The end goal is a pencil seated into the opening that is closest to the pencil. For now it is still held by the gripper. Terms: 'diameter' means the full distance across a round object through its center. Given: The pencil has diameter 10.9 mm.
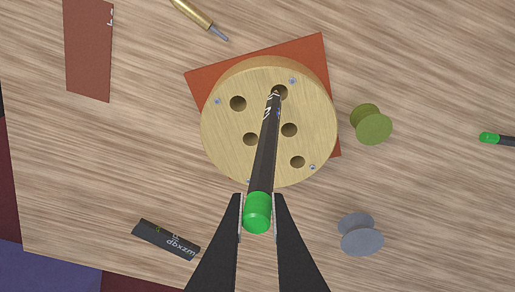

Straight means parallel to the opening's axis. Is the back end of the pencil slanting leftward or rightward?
It slants leftward.

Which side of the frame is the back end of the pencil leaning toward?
Left

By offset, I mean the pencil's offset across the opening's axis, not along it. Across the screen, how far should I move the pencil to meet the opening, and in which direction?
2.3 mm to the right

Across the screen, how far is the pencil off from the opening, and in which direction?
2.3 mm to the left

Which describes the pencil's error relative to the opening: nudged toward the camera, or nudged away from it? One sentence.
It's nudged toward the camera.
